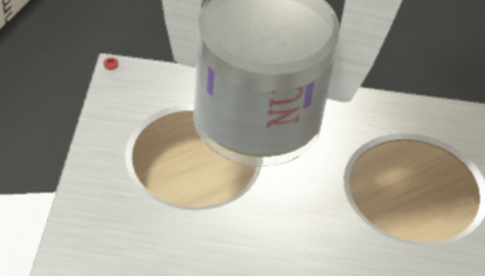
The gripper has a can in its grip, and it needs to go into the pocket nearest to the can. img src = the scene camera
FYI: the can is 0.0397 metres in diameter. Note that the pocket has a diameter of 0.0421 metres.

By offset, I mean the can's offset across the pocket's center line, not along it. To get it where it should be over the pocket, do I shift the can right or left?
left
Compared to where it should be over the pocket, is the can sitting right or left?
right
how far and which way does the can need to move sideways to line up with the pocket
19.3 mm left
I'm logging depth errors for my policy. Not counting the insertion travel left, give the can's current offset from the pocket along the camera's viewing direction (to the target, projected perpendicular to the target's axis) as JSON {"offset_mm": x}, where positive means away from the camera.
{"offset_mm": -6.3}
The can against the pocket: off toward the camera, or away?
toward the camera
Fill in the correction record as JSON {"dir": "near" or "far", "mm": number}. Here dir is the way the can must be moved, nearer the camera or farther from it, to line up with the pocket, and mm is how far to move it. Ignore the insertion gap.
{"dir": "far", "mm": 6.3}
